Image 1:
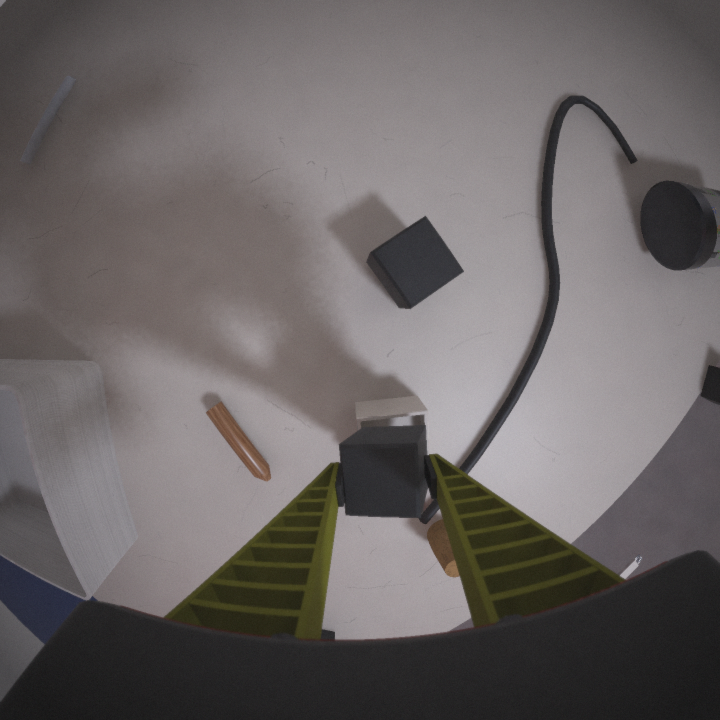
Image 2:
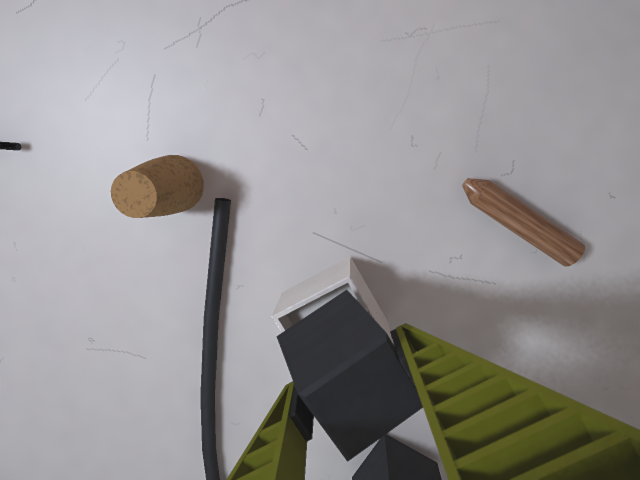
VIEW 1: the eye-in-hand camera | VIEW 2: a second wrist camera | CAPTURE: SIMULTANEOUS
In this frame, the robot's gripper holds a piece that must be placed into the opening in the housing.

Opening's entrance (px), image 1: (394, 447)
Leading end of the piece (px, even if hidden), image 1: (396, 456)
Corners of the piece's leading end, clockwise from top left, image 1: (366, 429), (423, 427), (425, 482), (370, 482)
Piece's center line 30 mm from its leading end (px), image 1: (381, 479)
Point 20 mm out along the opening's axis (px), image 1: (401, 467)
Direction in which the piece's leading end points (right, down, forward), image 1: [0.27, -0.02, 0.96]
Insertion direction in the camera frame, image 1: [-0.04, -0.18, 0.98]
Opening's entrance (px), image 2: (332, 334)
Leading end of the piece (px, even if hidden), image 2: (330, 341)
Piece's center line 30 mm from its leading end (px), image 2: (363, 393)
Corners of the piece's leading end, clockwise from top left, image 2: (280, 335), (344, 292), (376, 346), (317, 387)
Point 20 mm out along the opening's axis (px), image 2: (329, 363)
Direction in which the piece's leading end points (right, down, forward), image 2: [-0.27, -0.23, 0.93]
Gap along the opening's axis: 7 mm
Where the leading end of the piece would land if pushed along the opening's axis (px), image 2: (331, 331)
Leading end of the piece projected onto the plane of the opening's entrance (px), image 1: (394, 449)
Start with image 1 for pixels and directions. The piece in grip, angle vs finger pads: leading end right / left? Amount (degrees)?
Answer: Right, 13 degrees
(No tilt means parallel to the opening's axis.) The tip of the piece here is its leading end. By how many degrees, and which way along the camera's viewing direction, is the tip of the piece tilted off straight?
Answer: 14° away from the camera
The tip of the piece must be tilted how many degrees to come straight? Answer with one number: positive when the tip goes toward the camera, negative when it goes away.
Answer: +14°
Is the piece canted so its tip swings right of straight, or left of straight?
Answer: Right
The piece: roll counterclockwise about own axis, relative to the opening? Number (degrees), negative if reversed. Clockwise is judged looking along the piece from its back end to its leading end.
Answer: 0
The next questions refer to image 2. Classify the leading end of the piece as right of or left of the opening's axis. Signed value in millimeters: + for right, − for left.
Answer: 0
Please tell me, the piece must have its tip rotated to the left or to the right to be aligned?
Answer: To the right.
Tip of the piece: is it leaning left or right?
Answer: Left.
